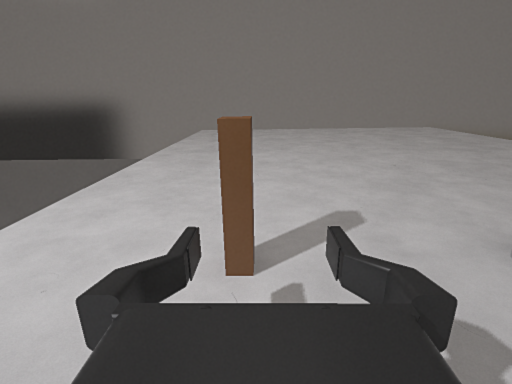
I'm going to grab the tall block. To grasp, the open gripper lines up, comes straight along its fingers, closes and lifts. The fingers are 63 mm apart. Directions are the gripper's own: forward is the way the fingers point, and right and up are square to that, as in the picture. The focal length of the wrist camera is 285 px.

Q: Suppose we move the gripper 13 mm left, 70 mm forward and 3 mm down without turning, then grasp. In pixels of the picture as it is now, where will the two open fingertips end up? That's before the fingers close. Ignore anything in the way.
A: [202, 200] and [288, 200]

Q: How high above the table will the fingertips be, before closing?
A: 53 mm

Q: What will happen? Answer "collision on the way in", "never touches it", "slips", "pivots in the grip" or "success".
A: success

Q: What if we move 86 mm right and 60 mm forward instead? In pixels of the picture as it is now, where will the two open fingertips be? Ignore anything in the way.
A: [340, 200] and [432, 199]

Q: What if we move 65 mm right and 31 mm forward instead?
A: [319, 216] and [425, 215]

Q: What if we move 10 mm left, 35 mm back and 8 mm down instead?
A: [159, 301] and [318, 301]

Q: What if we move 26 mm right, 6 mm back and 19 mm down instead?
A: [251, 281] and [379, 281]
